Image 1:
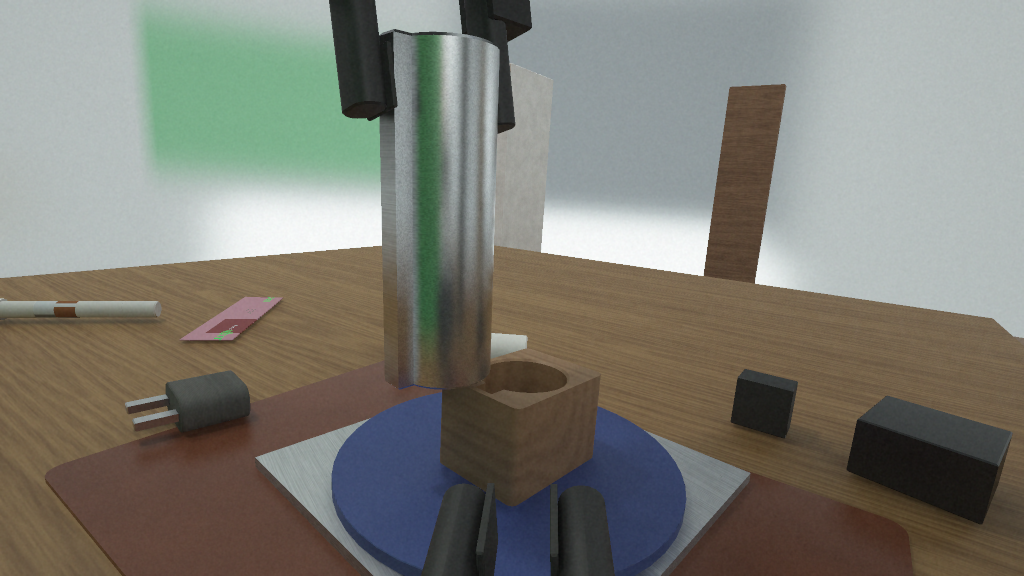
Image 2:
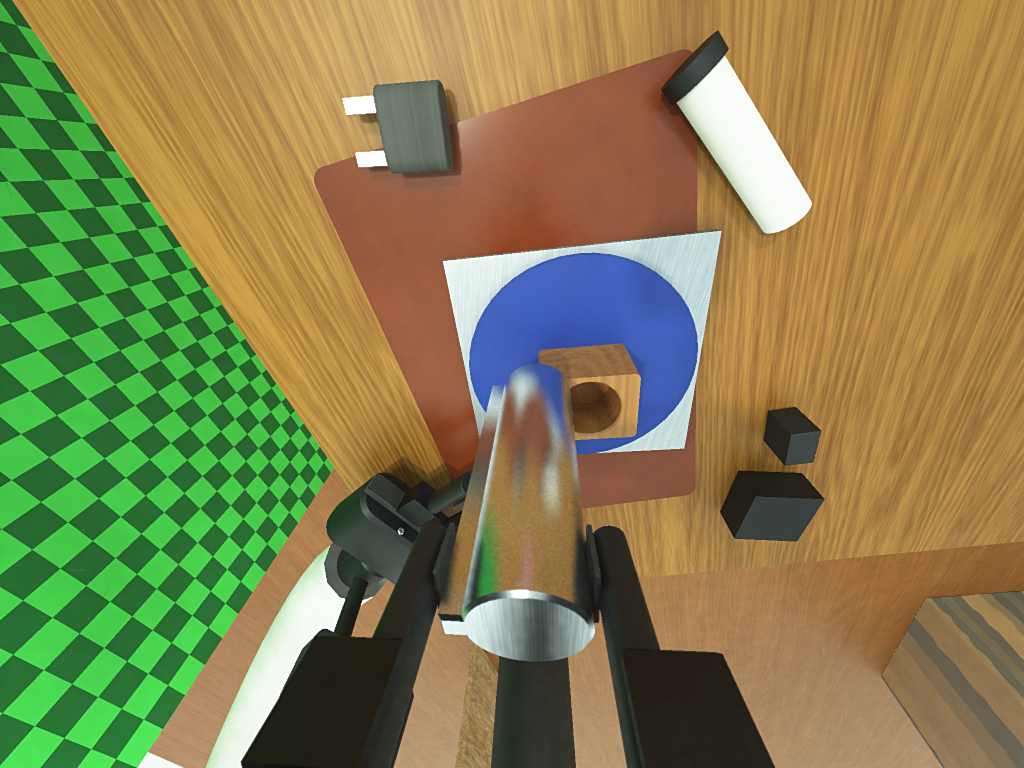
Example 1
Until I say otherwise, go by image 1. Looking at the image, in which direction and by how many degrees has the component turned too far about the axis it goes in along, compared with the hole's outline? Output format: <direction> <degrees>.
clockwise 3
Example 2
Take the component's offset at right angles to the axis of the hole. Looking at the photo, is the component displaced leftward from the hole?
Yes
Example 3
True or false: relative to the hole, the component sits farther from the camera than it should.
False
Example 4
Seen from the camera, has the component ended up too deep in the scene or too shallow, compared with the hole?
Too shallow
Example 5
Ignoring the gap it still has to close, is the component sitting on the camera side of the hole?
Yes
